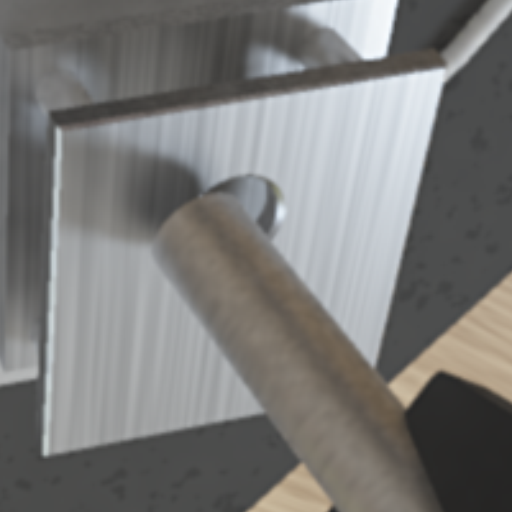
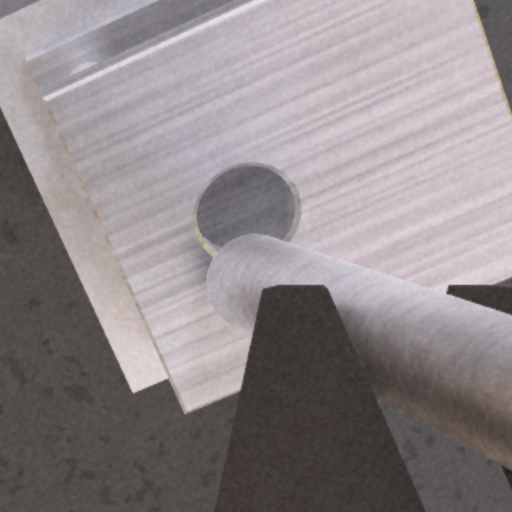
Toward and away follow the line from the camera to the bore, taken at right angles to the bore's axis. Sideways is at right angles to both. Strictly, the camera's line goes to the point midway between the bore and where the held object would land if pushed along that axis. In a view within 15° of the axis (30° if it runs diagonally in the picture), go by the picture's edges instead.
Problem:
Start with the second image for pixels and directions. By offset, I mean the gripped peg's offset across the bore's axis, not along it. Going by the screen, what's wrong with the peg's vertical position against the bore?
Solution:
It's low

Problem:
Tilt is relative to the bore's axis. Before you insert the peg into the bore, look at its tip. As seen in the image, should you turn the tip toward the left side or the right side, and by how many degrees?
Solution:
The right side, 5 degrees

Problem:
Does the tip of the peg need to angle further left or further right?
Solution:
Further right

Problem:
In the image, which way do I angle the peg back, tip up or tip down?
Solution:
Tip up

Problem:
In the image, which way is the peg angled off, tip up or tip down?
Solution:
Tip down

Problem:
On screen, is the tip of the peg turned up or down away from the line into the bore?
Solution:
down
